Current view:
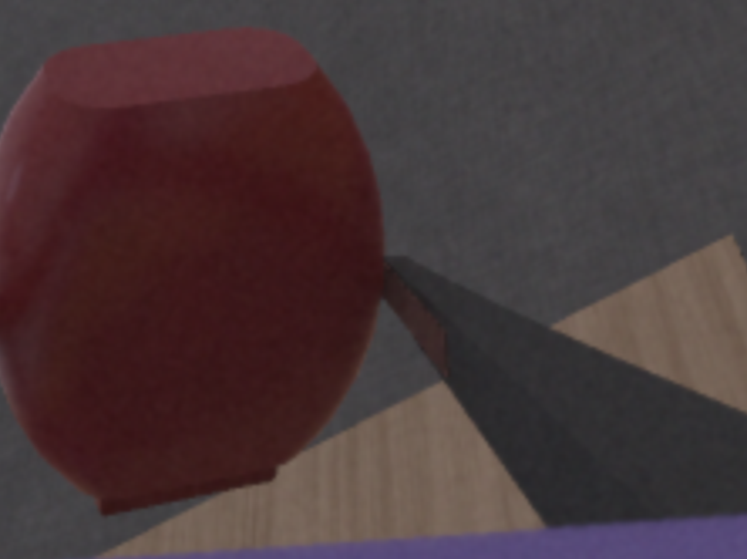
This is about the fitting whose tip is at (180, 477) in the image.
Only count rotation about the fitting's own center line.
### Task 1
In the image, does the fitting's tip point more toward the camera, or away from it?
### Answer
Away

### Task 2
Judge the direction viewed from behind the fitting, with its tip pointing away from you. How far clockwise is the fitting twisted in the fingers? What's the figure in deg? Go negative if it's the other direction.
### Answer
-13
